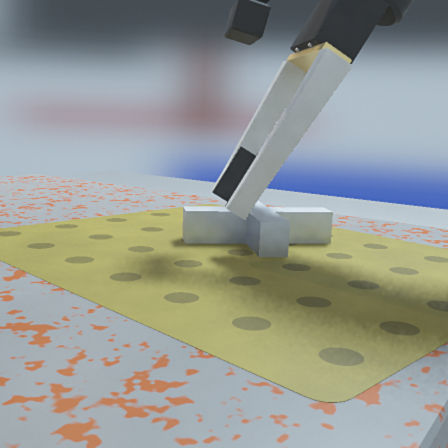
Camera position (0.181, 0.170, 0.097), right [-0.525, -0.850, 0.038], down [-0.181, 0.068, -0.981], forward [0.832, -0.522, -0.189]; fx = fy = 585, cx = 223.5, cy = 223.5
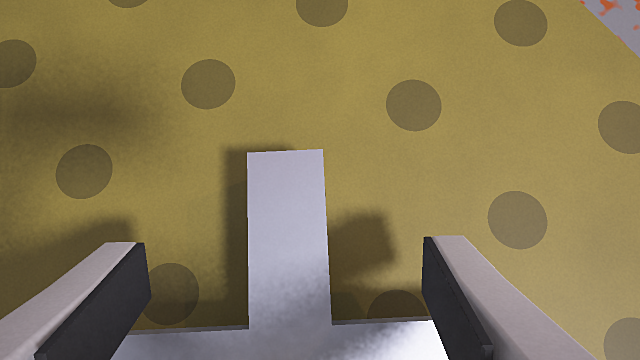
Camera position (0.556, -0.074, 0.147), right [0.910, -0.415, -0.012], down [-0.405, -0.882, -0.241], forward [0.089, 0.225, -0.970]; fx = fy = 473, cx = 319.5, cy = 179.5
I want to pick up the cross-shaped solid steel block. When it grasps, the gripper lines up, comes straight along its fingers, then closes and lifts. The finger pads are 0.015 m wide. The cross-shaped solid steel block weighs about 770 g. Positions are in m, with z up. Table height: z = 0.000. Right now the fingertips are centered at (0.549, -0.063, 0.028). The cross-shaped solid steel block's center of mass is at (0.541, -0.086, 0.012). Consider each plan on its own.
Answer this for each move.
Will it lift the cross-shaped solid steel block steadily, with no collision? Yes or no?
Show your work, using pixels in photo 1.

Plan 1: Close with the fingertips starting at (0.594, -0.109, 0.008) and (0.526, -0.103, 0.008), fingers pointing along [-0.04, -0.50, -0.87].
Open fingertips: (242, 216) and (286, 232)
Their height above the table: 0.008 m
Way in: a finger hits the cross-shaped solid steel block at (273, 214).
Answer: No

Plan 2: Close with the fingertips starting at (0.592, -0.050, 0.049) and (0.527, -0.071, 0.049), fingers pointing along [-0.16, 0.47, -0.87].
Open fingertips: (185, 171) and (253, 180)
Their height above the table: 0.049 m
Way in: clear.
Between the pads: nothing. They close 0.024 m short of it.
Answer: No
